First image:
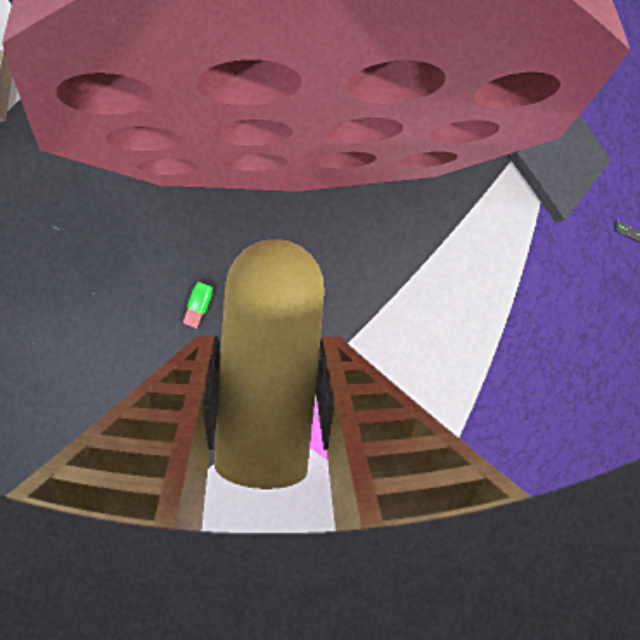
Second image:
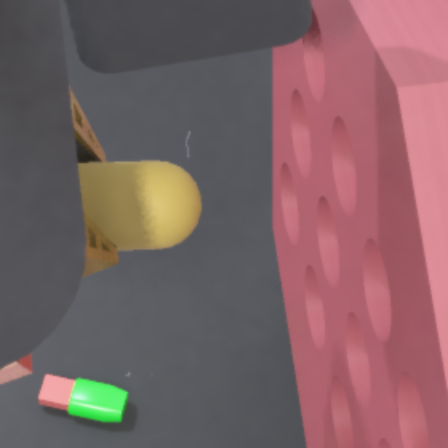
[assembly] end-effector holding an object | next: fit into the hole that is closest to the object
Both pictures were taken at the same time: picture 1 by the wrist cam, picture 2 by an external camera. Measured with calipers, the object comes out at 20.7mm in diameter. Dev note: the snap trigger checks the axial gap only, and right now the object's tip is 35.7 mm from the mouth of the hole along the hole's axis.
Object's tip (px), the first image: (278, 240)
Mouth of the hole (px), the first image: (248, 84)
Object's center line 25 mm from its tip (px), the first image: (269, 357)
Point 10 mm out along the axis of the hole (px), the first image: (249, 125)
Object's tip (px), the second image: (200, 203)
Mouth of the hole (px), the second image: (343, 166)
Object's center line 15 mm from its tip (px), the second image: (136, 205)
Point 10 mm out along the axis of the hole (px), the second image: (302, 171)
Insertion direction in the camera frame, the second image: [0.98, -0.13, 0.16]
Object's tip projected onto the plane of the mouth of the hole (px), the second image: (348, 184)
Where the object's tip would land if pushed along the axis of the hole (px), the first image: (272, 84)
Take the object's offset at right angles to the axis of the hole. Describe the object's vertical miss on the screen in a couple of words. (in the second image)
Too far down
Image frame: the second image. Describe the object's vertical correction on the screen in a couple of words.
Move it up
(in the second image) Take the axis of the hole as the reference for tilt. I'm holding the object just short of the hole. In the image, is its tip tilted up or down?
Down
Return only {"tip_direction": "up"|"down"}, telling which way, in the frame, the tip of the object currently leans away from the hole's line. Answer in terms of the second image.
{"tip_direction": "down"}
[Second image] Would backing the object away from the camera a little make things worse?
No
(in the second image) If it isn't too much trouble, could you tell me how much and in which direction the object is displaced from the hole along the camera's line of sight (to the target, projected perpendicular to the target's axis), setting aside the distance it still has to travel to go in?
2.9 mm toward the camera
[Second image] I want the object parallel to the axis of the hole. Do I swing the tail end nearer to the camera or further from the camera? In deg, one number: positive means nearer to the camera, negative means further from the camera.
4
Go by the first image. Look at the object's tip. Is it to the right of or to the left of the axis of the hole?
Right
